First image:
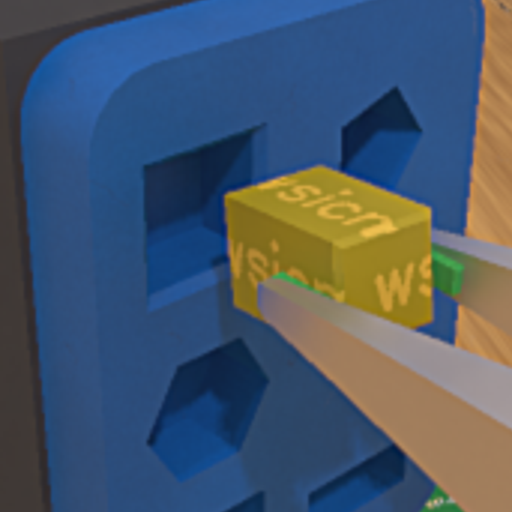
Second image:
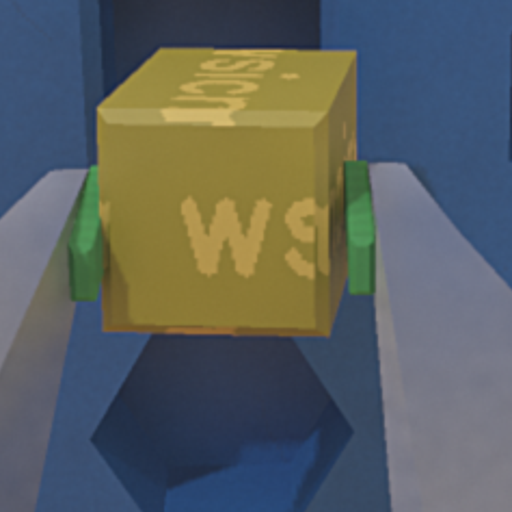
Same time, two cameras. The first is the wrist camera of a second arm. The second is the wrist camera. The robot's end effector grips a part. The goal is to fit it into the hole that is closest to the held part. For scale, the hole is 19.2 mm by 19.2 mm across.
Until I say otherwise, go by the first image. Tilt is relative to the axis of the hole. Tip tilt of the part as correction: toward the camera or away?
As correction, the tip should be tilted 10° toward the camera.

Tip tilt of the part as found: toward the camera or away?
As found, the tip is tilted 10° away from the camera.

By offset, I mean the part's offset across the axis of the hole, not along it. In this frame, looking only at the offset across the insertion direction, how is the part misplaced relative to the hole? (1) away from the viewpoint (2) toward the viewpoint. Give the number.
1

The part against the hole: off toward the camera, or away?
away

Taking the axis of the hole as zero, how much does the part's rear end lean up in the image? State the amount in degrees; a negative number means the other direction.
2

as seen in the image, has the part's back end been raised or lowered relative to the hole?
it's been raised.
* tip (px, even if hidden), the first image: [273, 233]
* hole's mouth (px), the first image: [208, 216]
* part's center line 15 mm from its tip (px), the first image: [341, 264]
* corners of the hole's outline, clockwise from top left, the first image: [151, 173], [260, 134], [258, 255], [156, 299]
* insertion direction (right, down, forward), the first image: [-0.75, -0.40, 0.52]
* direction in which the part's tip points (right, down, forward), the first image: [-0.67, -0.33, 0.66]
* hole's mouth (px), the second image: [212, 102]
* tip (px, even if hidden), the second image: [261, 143]
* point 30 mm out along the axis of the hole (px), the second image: [194, 245]
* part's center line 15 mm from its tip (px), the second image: [233, 190]
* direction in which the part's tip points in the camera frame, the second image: [0.06, -0.16, 0.99]
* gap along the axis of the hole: 8.6 mm
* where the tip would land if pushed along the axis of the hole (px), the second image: [262, 108]
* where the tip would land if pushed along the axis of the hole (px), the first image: [231, 211]
